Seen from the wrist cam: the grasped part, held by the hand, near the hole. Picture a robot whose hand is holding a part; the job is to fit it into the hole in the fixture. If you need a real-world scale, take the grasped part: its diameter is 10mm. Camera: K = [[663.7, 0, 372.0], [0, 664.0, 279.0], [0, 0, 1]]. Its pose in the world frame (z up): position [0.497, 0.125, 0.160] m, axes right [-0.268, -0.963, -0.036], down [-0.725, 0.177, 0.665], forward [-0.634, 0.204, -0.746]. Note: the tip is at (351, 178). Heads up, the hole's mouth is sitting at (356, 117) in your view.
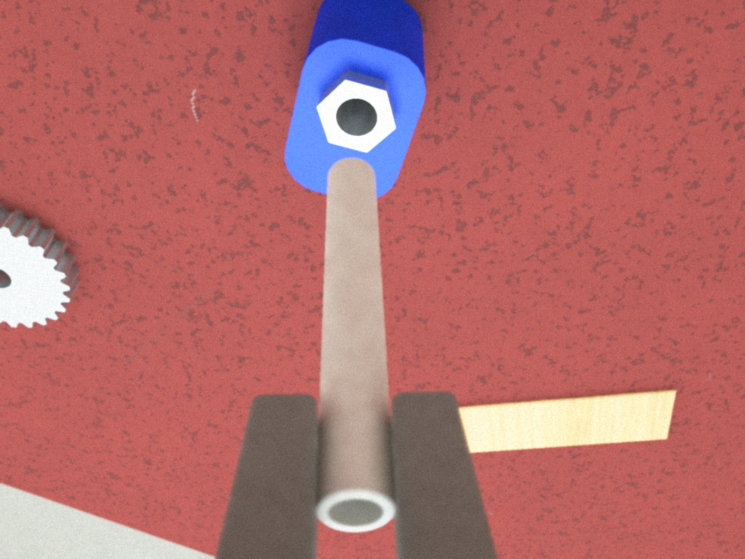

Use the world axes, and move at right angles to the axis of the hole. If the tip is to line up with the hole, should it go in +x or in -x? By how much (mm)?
-x, 3.1 mm

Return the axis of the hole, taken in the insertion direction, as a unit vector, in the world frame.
[0.00, 0.00, -1.00]

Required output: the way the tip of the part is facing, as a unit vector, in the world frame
[0.02, 0.06, -1.00]

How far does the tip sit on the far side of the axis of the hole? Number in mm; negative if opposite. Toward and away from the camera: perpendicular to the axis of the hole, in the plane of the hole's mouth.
-3.4

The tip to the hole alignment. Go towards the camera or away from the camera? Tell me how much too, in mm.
Away, 3.4 mm

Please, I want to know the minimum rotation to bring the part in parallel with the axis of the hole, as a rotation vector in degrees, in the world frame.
[-4, 1, 0]

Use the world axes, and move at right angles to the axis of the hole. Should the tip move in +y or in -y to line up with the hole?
+y

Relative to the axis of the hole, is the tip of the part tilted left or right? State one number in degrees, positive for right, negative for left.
-4

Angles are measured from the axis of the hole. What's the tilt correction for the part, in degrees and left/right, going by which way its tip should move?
4° right

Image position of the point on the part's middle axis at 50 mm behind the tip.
(353, 358)

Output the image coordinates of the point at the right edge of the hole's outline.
(377, 120)

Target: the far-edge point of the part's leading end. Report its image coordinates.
(349, 197)

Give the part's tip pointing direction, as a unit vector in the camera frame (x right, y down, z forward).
[-0.03, -0.67, 0.75]

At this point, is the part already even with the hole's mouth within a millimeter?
No

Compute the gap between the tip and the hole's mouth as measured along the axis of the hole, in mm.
32.4 mm

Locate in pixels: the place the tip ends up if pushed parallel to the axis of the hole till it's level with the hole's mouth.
(359, 105)
